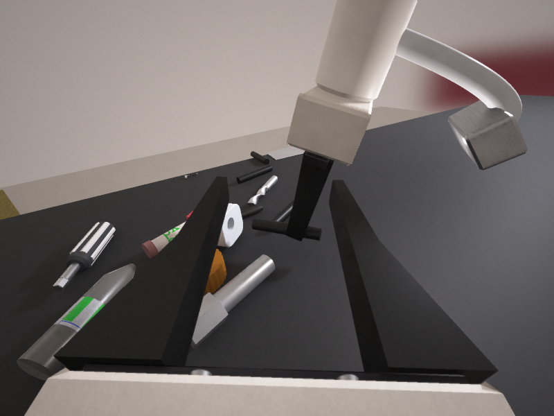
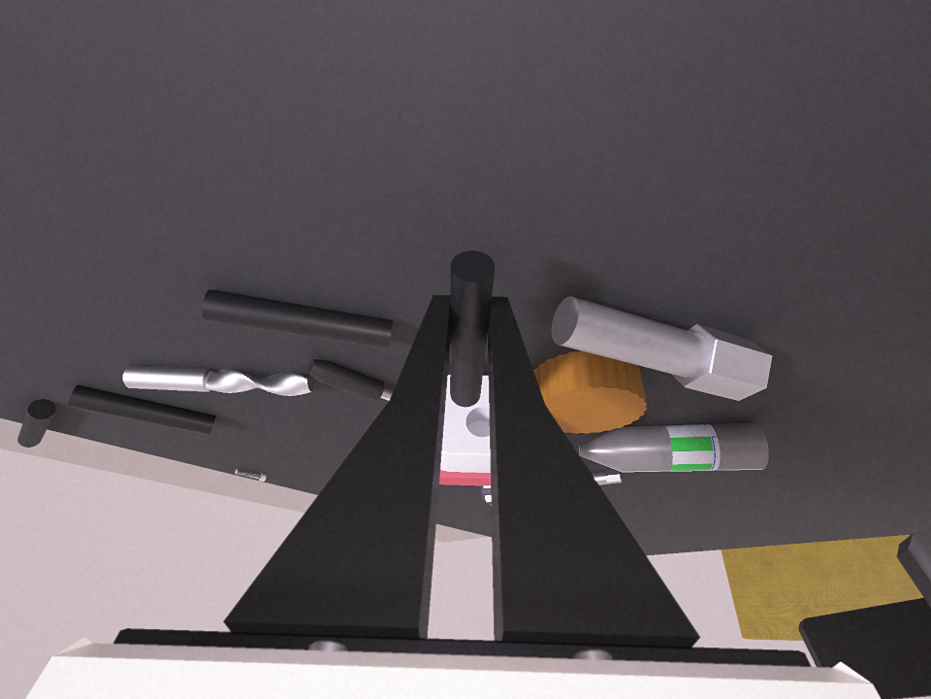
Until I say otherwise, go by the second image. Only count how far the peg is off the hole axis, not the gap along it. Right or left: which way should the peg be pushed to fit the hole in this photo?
It should be pushed to the right.
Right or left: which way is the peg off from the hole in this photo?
It's off to the left.
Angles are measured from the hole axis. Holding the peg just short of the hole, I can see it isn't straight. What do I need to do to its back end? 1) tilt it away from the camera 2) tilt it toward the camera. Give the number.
2
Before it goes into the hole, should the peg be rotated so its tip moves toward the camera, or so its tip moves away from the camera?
It should be rotated so its tip moves away from the camera.
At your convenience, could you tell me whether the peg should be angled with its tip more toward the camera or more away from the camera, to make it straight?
Away
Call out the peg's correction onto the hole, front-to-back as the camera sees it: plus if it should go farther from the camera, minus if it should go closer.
-1.6 mm
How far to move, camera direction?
1.6 mm toward the camera.
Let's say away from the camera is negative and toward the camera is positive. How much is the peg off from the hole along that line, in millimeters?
-1.6 mm
